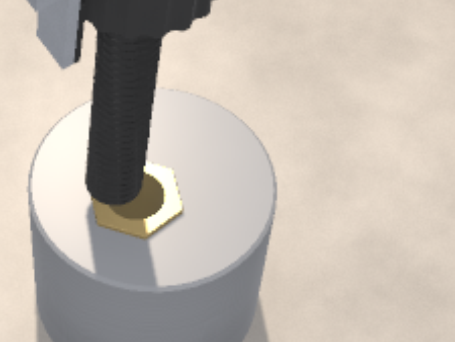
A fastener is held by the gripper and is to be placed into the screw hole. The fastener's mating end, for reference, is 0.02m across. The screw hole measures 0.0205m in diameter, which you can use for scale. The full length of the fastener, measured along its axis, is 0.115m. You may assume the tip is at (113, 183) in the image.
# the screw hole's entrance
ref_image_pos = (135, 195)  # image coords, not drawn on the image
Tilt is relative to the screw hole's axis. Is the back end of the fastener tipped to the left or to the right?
right

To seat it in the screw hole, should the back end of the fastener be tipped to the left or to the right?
left

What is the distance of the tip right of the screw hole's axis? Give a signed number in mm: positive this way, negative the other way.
-7.7

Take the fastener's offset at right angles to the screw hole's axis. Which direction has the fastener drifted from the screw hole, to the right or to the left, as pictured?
It has drifted to the left.
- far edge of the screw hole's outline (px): (136, 171)
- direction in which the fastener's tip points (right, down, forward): [-0.06, 0.56, 0.83]
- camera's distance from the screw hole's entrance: 46.3 cm
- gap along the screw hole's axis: 6.5 mm
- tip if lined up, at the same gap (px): (136, 184)
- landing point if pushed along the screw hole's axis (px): (113, 194)
